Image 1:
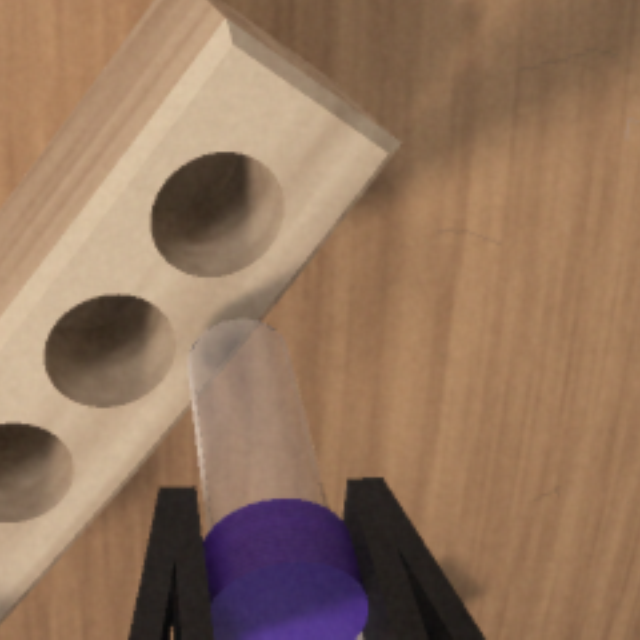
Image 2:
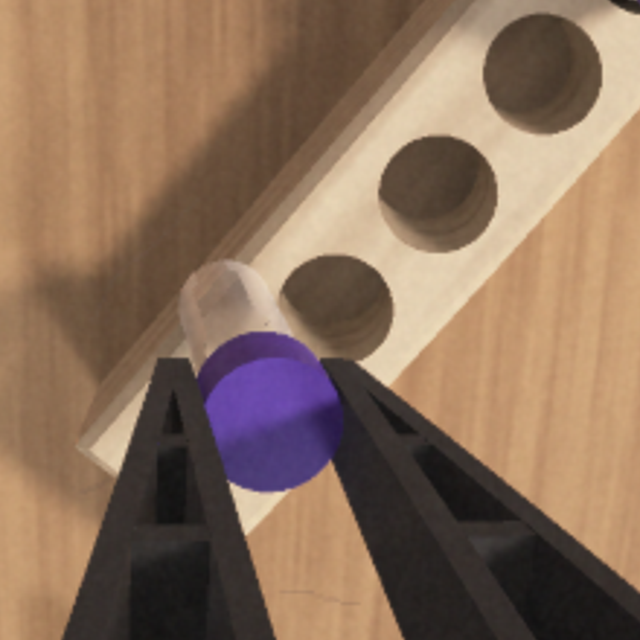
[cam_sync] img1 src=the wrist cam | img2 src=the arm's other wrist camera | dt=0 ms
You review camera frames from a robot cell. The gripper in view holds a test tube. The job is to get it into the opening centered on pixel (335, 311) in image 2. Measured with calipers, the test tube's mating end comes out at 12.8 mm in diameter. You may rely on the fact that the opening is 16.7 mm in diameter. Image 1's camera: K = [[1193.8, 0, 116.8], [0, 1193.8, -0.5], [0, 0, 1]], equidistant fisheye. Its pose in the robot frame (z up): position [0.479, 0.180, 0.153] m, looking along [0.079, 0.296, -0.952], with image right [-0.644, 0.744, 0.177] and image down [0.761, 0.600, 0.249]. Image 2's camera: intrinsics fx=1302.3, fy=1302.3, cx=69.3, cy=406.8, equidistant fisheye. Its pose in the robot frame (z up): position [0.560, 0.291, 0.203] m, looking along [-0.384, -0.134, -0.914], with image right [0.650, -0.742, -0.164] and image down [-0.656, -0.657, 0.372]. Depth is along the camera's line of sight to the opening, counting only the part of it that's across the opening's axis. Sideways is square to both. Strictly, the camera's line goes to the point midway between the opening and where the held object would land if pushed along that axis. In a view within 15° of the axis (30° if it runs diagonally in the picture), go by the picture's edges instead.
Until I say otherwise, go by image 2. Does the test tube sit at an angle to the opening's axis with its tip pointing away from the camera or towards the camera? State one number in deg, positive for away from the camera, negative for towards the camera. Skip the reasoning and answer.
1
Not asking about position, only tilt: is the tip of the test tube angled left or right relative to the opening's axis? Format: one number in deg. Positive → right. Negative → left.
-9
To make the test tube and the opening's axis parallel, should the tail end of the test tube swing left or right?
Left
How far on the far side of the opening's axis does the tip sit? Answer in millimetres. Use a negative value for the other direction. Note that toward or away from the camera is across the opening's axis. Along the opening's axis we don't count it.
-1.3
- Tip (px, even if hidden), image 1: (238, 357)
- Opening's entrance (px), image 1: (110, 352)
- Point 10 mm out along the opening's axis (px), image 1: (125, 395)
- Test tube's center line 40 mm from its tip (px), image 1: (278, 576)
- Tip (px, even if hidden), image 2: (223, 303)
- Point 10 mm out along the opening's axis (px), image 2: (337, 333)
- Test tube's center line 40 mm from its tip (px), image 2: (264, 405)
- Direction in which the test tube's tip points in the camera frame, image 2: [0.00, -0.36, 0.93]
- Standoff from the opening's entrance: 2.8 mm
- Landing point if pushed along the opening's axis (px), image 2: (225, 297)
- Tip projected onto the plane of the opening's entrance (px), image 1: (232, 346)
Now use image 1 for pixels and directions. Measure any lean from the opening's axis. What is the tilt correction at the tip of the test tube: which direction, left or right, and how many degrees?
Left, 9°
